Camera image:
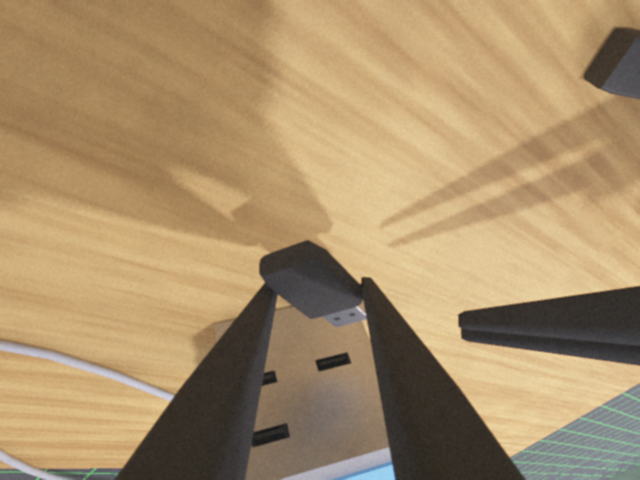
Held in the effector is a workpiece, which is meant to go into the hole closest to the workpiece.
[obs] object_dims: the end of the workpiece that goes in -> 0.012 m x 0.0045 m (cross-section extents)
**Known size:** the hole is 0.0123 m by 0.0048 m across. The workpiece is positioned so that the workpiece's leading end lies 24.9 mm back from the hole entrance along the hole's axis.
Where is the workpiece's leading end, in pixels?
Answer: x=352, y=317
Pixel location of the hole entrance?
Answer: x=333, y=361
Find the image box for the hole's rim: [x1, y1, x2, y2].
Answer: [314, 351, 351, 372]
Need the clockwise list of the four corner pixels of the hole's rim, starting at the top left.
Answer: x=314, y=360, x=347, y=351, x=351, y=363, x=318, y=372
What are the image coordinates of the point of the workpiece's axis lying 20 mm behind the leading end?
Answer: x=322, y=290
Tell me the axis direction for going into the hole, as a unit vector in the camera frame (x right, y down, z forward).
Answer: [-0.01, 0.70, 0.72]
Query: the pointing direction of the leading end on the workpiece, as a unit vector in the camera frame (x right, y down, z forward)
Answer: [0.48, 0.50, 0.72]
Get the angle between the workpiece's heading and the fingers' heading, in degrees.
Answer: 58
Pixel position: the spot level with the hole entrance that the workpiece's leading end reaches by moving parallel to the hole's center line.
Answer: x=348, y=357
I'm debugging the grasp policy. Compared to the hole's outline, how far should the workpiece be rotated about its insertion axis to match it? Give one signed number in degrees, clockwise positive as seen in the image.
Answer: -16°
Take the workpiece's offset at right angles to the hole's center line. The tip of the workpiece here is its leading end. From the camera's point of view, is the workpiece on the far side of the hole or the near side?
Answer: The far side
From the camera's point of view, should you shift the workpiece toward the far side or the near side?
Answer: The near side
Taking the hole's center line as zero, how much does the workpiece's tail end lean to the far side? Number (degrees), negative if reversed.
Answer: -13
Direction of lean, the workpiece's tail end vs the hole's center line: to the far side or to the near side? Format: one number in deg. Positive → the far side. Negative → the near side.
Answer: -13
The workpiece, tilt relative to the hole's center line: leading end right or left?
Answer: Right
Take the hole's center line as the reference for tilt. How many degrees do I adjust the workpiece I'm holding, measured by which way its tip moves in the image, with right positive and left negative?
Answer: -28°
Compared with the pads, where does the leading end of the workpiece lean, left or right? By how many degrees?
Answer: 29° right
